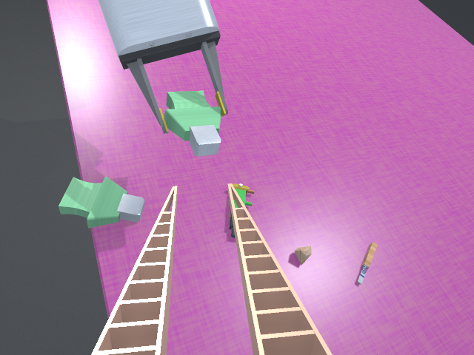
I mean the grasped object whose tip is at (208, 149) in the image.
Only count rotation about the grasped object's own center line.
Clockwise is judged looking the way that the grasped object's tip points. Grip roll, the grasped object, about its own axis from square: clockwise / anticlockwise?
anticlockwise

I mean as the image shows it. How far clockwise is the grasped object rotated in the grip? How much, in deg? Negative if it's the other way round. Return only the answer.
16

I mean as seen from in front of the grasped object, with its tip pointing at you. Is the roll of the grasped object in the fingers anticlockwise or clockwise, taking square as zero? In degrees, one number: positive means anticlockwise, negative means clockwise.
-16

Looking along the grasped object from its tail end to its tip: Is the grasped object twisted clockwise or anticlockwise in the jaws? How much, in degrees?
anticlockwise, 16°
